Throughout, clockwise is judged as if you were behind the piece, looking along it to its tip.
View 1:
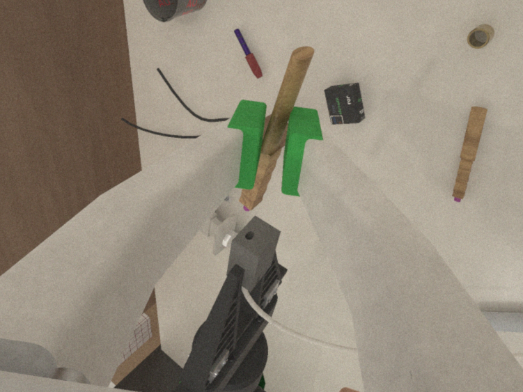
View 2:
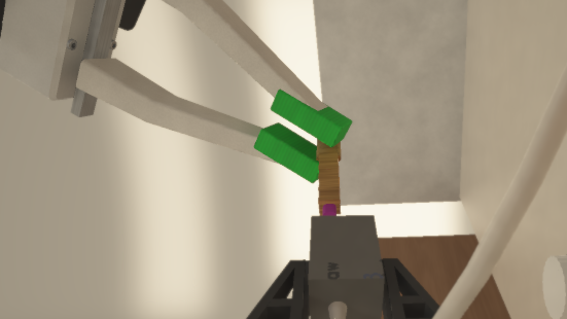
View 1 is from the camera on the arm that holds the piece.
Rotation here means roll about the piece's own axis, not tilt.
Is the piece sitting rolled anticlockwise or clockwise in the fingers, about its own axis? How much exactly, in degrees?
clockwise, 31 degrees
